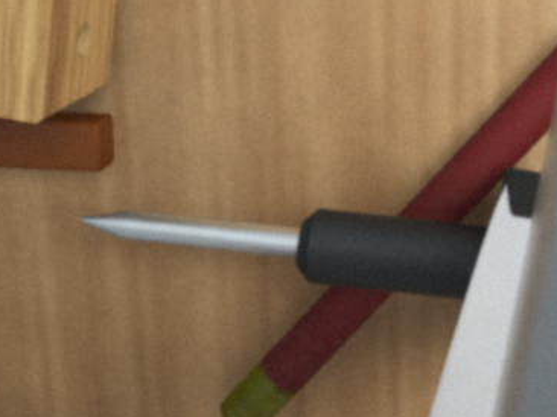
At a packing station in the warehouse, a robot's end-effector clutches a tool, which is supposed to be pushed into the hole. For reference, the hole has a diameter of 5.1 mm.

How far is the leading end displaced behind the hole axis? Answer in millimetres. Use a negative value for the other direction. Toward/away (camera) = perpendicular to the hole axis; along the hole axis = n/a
11
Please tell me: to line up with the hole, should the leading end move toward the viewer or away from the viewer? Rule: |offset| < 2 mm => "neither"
toward
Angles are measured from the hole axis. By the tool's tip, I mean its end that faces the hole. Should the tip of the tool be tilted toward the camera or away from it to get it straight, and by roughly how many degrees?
Toward the camera, 2°
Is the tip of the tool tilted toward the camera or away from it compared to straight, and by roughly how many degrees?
Away from the camera, 2°
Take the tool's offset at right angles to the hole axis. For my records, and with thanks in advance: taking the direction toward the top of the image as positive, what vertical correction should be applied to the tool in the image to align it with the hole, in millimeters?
+26 mm
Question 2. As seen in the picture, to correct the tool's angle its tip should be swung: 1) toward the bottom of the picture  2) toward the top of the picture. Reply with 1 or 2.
2
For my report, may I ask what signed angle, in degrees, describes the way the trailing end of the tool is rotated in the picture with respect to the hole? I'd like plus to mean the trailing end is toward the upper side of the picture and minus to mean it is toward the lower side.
+3°
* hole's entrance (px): (82, 40)
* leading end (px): (82, 219)
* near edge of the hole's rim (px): (75, 37)
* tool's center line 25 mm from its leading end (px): (246, 237)
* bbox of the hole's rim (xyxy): [74, 23, 90, 57]
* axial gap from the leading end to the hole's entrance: 2 mm
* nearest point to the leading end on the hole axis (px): (95, 42)
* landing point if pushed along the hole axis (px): (71, 217)
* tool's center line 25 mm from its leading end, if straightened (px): (246, 247)
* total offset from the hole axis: 28 mm
